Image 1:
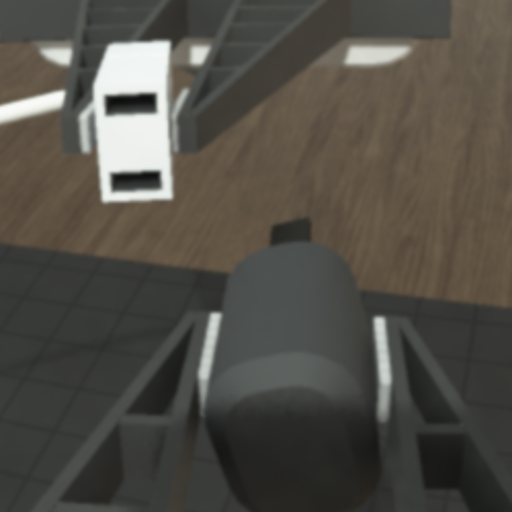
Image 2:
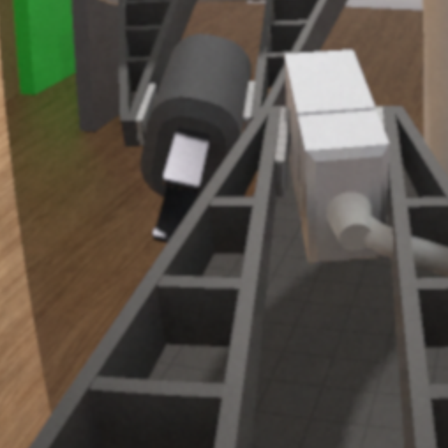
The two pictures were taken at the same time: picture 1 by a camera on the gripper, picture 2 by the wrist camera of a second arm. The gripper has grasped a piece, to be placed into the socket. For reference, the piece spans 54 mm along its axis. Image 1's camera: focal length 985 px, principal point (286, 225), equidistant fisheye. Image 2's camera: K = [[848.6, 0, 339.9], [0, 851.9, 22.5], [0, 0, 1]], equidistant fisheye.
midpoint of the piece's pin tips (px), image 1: (301, 258)
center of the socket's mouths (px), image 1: (133, 143)
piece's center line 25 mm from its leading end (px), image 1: (298, 333)
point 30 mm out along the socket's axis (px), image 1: (120, 216)
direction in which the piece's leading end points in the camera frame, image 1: [0.03, -0.39, 0.92]
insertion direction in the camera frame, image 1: [-0.09, -0.39, 0.92]
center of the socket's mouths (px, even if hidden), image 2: (319, 104)
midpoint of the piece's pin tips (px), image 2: (174, 214)
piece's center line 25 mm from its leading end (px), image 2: (192, 143)
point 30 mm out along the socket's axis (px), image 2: (300, 32)
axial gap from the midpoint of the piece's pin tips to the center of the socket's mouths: 1 mm
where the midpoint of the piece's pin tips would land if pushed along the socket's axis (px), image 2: (174, 217)
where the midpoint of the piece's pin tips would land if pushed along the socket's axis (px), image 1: (301, 256)
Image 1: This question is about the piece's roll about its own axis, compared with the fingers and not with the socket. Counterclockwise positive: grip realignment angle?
-16°
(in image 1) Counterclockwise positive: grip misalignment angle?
+16°
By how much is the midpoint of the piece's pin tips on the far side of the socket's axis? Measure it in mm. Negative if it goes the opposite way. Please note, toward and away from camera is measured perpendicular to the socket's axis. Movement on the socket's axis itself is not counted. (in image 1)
22
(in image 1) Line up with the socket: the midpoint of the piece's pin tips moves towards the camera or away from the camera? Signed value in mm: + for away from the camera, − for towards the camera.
-22
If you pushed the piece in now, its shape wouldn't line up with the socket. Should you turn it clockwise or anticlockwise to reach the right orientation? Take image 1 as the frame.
Turn it clockwise.
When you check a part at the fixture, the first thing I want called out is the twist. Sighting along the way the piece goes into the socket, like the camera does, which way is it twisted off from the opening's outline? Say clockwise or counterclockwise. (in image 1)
counterclockwise
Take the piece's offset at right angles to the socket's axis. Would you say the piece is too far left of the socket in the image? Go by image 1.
No
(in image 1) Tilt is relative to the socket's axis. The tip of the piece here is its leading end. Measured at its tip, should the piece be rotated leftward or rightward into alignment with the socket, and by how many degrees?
Leftward, 7°
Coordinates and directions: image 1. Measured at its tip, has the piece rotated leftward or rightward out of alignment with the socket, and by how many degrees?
Rightward, 7°
